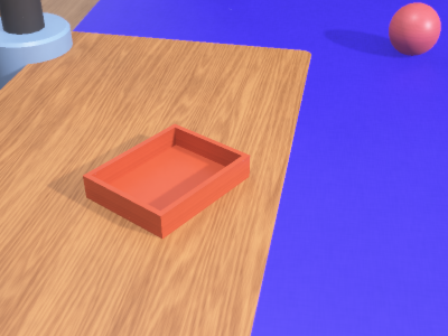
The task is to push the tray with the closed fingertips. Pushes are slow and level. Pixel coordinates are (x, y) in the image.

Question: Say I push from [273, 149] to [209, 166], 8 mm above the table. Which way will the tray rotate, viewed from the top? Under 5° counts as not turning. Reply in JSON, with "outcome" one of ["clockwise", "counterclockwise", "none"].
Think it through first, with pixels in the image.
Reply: In the image, it goes mostly left.
The center of mass is at [169, 179].
The push's line passes through the center of mass.
Pushing left, through the center of mass, slides it with almost no turn.
Answer: {"outcome": "none"}
